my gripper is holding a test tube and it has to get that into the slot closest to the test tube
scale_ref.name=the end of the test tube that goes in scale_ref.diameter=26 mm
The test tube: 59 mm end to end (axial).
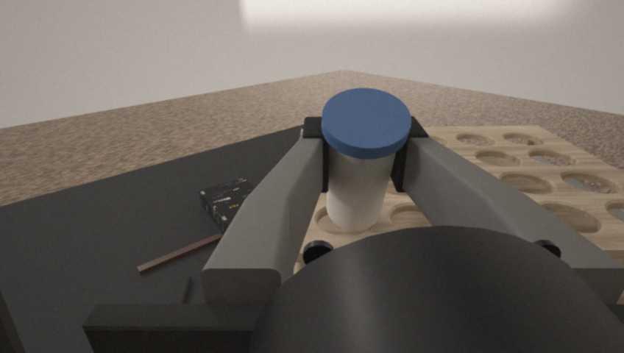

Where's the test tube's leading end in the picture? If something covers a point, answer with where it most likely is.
(353, 208)

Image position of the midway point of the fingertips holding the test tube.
(358, 143)

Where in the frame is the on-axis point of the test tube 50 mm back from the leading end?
(363, 133)

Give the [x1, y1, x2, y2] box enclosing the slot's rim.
[316, 204, 372, 234]

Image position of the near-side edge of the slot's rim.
(343, 234)

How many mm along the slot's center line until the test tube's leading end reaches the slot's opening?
5.2 mm

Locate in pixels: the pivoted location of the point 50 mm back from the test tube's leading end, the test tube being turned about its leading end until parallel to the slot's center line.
(357, 105)

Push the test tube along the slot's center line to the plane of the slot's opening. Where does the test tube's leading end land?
(353, 217)

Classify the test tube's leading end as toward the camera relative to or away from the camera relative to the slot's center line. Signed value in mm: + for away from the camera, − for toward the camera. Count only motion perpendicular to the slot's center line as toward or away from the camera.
+1.4

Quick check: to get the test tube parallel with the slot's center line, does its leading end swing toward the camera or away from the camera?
Toward

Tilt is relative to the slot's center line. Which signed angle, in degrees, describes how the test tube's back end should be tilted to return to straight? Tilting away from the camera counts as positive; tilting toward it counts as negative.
+25°

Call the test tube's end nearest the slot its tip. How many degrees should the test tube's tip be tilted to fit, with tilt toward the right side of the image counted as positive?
3°
